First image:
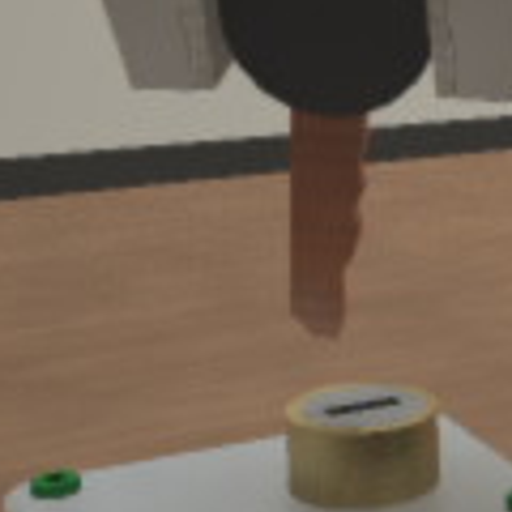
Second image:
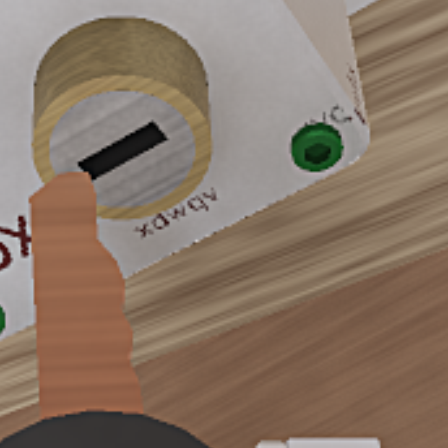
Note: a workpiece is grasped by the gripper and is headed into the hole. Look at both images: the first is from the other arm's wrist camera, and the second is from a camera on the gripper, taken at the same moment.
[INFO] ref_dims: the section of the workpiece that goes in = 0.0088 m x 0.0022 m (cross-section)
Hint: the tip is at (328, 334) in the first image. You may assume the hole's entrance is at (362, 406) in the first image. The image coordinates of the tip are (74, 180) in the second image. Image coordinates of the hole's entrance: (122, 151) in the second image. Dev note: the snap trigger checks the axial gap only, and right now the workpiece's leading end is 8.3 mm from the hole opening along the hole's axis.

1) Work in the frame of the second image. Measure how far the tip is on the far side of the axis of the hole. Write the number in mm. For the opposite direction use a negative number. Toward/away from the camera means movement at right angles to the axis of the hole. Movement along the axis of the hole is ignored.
-3.0
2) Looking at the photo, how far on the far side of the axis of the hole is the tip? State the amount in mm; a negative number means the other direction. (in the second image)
-3.0
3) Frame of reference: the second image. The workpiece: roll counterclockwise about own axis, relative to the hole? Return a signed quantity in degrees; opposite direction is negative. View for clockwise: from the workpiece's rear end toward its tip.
-35
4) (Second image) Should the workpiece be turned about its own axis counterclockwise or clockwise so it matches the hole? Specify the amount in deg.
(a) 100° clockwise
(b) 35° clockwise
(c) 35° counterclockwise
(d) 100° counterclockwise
c
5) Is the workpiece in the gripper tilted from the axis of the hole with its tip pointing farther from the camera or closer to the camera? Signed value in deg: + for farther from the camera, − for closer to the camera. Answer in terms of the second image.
-6
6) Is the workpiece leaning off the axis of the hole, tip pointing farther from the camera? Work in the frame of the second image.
no
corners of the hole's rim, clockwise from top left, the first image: (321, 409), (394, 397), (403, 403), (329, 416)
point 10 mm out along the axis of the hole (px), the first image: (360, 329)
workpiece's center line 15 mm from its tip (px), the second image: (83, 301)
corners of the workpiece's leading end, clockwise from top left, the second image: (60, 172), (88, 171), (88, 188), (60, 189)
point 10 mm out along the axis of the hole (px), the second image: (123, 216)
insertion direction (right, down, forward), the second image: [-0.01, -0.77, 0.63]
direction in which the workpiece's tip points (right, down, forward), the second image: [-0.07, -0.83, 0.55]
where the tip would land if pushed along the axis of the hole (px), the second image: (75, 126)
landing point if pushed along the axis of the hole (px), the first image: (330, 397)
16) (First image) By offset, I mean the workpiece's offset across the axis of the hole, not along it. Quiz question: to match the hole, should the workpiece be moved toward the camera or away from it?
Toward it
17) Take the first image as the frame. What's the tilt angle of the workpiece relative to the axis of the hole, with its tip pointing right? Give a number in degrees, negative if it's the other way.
-2
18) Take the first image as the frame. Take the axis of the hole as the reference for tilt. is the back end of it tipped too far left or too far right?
right
